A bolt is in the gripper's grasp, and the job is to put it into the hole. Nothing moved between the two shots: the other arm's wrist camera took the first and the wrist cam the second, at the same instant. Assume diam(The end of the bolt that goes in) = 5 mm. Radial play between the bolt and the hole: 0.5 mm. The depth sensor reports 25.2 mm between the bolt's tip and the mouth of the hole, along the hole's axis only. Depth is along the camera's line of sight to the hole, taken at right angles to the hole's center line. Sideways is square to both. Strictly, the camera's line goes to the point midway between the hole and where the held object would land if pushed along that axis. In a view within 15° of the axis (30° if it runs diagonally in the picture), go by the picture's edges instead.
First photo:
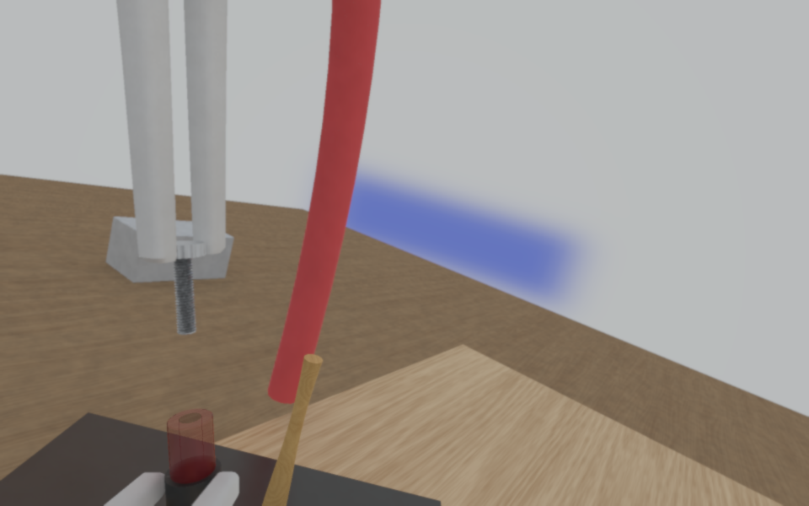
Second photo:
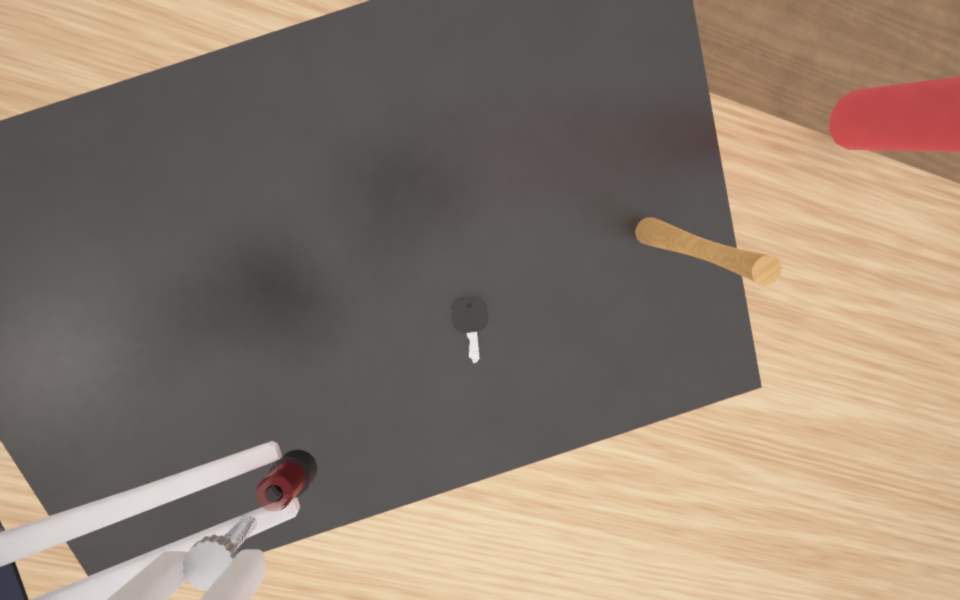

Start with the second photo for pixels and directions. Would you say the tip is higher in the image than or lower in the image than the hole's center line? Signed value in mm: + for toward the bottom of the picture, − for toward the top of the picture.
-1

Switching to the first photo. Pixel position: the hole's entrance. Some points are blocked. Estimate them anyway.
[190, 418]

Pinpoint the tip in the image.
[186, 332]

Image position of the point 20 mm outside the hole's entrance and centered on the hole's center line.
[186, 351]

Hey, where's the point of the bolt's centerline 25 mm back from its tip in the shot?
[181, 244]

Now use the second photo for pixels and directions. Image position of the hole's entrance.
[273, 493]

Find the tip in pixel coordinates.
[248, 522]

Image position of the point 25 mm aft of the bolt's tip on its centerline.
[209, 564]

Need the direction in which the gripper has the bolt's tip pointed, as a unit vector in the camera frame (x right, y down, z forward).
[-0.05, 0.01, 1.00]

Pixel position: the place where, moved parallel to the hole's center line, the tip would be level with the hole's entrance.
[277, 492]

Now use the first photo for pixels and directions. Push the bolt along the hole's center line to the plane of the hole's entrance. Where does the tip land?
[191, 415]
